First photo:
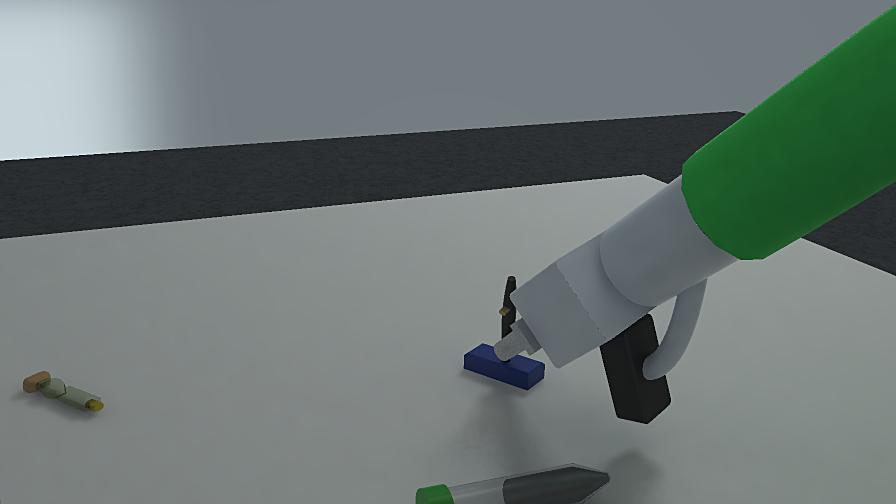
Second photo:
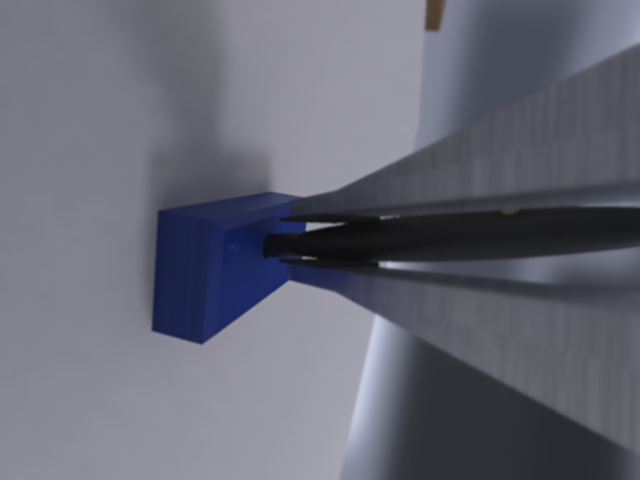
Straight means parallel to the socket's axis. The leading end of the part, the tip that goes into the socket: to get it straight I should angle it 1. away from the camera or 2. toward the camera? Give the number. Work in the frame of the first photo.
2

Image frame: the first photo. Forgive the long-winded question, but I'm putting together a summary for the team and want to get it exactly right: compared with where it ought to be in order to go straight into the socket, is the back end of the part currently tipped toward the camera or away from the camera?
Toward

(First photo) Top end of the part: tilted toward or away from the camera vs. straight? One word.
toward
